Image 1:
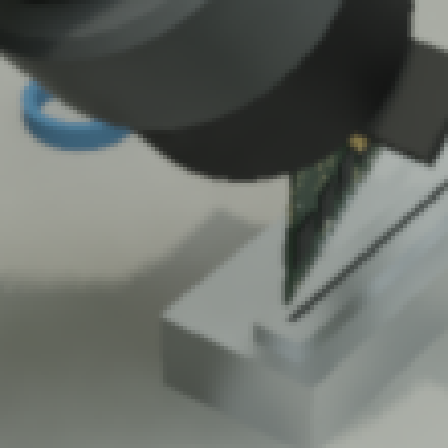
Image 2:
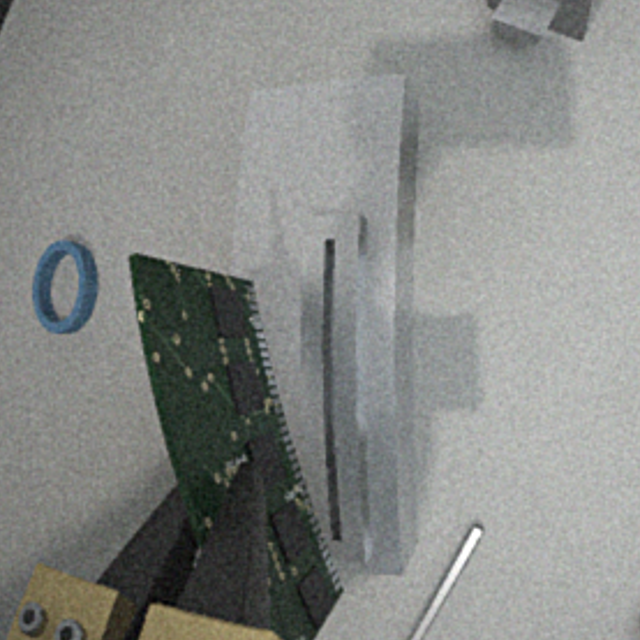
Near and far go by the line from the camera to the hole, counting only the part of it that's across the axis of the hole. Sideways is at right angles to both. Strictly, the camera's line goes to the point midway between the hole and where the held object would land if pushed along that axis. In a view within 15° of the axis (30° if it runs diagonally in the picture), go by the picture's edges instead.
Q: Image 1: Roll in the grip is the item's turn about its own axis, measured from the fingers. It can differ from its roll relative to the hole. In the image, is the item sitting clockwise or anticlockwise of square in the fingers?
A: anticlockwise
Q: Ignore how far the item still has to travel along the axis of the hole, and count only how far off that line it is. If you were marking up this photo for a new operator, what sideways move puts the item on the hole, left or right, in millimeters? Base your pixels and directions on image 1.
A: Right, 9.4 mm
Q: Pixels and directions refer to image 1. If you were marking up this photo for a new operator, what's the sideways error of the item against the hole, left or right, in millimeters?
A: Left, 9.4 mm
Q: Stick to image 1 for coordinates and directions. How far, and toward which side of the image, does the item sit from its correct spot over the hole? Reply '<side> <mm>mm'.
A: left 9.4mm
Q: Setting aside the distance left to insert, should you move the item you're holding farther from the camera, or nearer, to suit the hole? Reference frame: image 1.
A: Farther
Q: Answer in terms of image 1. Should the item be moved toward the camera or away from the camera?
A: away from the camera
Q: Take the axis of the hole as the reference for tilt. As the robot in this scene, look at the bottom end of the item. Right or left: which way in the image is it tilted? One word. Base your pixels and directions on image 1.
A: left
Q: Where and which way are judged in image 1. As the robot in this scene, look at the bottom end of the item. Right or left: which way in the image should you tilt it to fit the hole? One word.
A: right
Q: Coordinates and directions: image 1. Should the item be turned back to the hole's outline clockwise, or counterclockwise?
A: clockwise
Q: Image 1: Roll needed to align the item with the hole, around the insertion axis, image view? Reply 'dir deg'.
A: cw 15
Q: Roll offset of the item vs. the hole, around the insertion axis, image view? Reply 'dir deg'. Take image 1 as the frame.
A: ccw 15
